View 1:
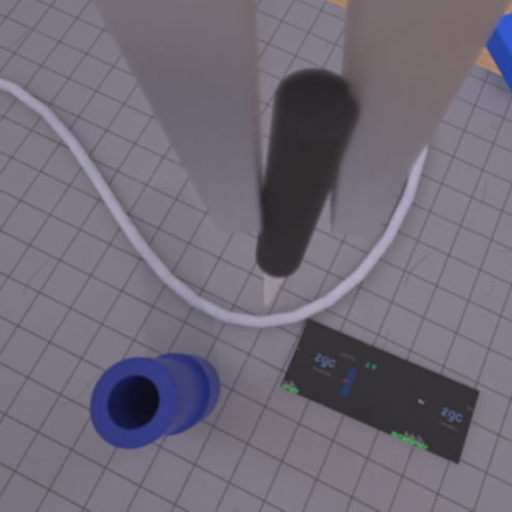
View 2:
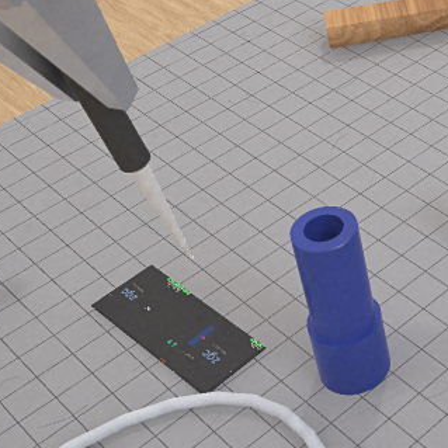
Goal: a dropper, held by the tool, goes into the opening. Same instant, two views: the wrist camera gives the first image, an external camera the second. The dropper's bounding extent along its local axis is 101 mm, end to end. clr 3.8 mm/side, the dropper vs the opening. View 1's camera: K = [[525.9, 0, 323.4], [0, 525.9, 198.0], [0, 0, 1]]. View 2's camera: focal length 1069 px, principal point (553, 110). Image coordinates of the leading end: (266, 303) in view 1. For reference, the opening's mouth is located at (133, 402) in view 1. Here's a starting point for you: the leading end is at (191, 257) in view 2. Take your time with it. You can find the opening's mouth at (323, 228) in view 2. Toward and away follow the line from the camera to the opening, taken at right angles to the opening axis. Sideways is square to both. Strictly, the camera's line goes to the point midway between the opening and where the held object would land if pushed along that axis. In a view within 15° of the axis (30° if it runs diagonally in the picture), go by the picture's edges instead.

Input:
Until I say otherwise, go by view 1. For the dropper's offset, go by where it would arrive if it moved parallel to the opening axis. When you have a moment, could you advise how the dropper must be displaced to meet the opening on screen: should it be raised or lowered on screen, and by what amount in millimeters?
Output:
Lowered, 26.1 mm
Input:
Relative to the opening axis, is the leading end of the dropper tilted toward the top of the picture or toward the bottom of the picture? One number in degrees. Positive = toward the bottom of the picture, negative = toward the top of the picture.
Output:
6
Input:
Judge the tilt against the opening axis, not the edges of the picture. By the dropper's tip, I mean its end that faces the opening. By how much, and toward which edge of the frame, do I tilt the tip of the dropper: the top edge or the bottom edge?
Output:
6° toward the top edge
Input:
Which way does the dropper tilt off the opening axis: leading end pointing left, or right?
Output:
left
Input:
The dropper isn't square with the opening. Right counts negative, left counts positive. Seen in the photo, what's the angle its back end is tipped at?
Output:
-6°
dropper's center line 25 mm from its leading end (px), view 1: (272, 280)
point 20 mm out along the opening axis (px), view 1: (108, 407)
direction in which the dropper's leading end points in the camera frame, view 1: [-0.15, 0.40, 0.90]
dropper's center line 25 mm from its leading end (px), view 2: (161, 206)
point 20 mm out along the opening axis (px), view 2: (313, 183)
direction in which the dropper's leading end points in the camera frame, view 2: [0.16, 0.74, 0.65]
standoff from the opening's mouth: 2.3 mm
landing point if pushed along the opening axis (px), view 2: (193, 262)
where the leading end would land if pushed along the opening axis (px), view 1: (267, 304)
